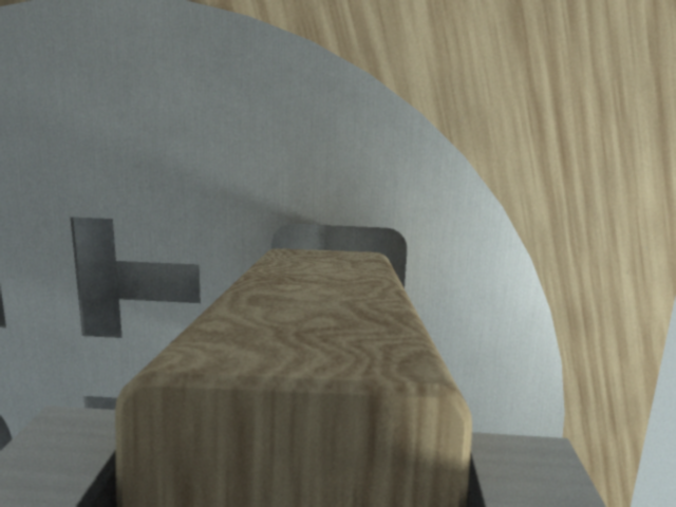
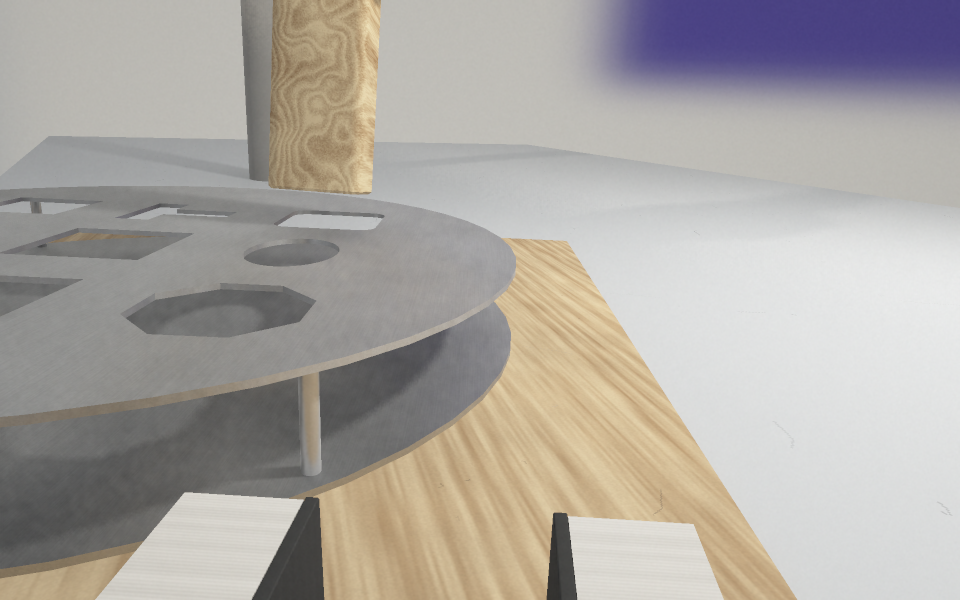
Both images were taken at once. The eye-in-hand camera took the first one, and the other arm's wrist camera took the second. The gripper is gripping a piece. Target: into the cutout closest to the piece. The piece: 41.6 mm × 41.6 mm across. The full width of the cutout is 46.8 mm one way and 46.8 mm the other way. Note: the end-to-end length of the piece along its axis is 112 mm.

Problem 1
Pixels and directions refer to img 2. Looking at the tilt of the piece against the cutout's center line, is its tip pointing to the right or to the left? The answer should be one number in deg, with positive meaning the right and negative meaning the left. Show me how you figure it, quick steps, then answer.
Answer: Tip at (322, 191)
50 mm back along its center line: (326, 82)
If it were straight, that would be at (320, 81)
The difference has a component of 6.2 px to the right
At about 2.24 px/mm, that's 6.2 / 2.24 = 2.8 mm
Its rear end leans asin(2.8 / 50) = 3° that way, so its tip points to the left
Final answer: -3

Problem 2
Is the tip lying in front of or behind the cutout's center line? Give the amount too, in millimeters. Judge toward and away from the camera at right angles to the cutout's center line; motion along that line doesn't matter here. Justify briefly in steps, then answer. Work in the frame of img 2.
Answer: Img 2: tip at (322, 191), cutout at (332, 219)
Img 1: tip at (324, 312), cutout at (337, 290)
Let g be the gap along the axis, d the offset away from img 2's camera, and s the offset to the right in img 2
s ≈ -4.2 mm
In img 2 it looks 13.4 mm out along the axis: 0.98 g + 0.18 d = 13.4
In img 1 it looks 7.7 mm out along the axis: 0.33 g - 0.9 d - 0.29 s = 7.7
Solving: g = 14.1 mm, d = -2.1 mm
Final answer: in front, 2.1 mm

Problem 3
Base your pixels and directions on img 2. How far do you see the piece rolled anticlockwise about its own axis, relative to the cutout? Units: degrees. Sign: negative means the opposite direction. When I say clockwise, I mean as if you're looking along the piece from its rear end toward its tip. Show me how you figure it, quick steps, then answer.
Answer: Across its tip, its midline runs from (281, 188) to (363, 194)
Matched to the cutout, that would run from (281, 188) to (363, 194)
So it's rolled about 0°
Final answer: 0

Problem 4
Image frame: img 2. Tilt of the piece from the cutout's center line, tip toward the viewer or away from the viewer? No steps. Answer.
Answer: toward
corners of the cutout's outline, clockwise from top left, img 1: (271, 222), (408, 228), (399, 354), (271, 348)
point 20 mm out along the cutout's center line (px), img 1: (334, 311)
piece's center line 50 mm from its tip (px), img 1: (316, 366)
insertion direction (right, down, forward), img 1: [0.05, -0.26, 0.96]
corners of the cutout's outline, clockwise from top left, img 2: (269, 225), (296, 209), (386, 214), (372, 230)
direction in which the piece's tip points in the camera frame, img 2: [-0.08, 0.98, 0.17]
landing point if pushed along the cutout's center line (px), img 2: (323, 220)
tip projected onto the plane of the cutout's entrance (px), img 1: (327, 298)
